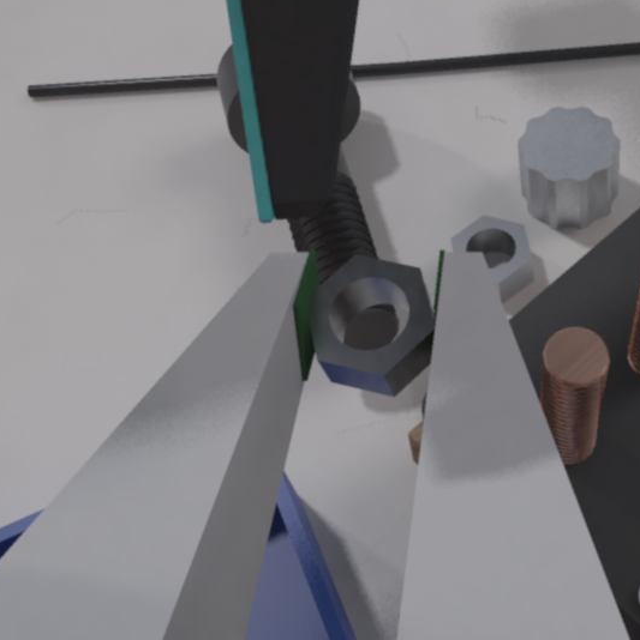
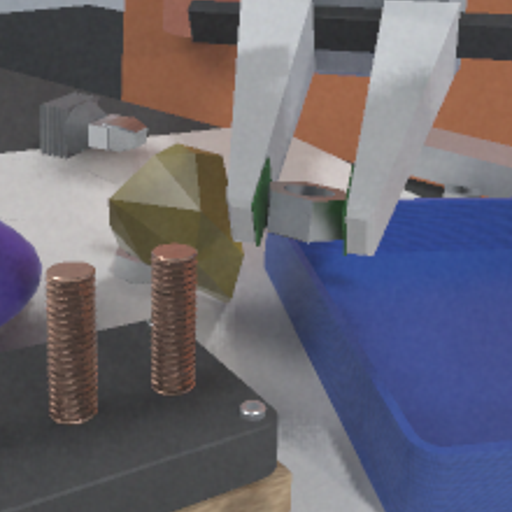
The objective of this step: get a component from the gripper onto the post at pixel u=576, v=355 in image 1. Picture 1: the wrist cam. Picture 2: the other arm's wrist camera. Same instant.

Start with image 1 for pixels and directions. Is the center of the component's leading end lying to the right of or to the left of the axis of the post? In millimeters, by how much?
27.7 mm left
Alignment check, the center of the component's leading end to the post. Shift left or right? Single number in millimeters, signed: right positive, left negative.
+27.7
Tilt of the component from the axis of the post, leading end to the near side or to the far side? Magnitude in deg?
5 degrees to the far side
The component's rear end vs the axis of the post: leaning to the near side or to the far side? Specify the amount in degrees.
5 degrees to the near side
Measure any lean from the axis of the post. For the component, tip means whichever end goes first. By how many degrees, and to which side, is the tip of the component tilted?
5° to the right
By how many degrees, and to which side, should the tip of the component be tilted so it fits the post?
5° to the left
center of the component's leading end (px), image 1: [381, 338]
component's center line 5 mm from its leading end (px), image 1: [374, 323]
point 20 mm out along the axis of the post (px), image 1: [584, 284]
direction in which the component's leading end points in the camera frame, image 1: [0.07, 0.43, 0.90]
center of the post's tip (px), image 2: [174, 250]
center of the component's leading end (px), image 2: [303, 230]
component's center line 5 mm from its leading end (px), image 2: [306, 207]
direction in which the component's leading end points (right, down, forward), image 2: [-0.13, 0.98, 0.15]
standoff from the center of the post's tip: 7.1 mm
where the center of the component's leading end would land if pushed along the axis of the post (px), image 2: [302, 263]
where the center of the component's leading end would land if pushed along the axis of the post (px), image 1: [386, 361]
